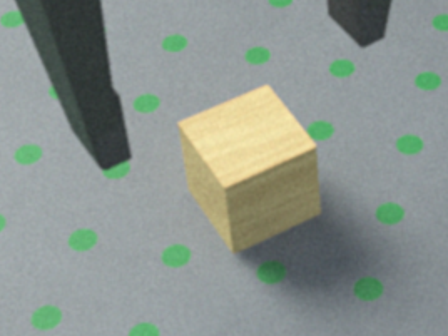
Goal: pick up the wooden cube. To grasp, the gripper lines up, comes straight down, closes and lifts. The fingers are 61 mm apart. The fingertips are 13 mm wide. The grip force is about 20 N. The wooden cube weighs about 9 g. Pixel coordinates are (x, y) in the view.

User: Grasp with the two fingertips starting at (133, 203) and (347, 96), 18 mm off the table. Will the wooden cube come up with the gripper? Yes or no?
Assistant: Yes
